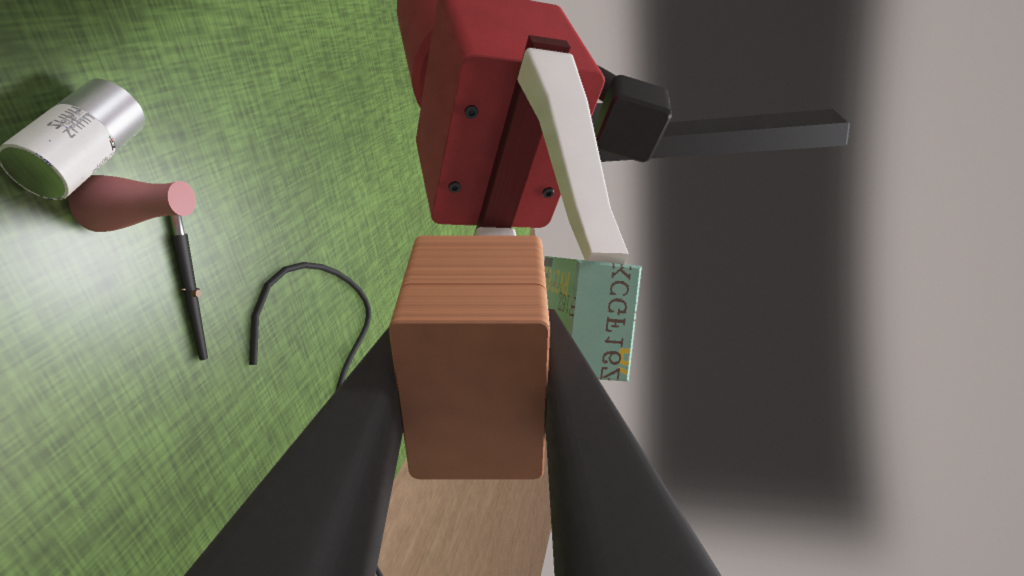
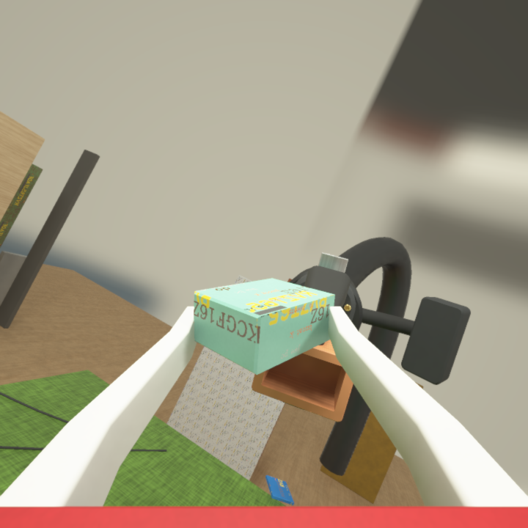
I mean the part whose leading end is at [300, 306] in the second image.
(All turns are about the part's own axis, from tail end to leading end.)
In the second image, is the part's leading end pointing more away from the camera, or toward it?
Away
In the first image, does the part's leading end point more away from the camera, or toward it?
Toward
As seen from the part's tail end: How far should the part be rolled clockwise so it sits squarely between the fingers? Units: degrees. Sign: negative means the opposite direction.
-6
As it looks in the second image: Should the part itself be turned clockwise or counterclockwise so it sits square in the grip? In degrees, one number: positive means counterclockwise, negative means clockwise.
+6
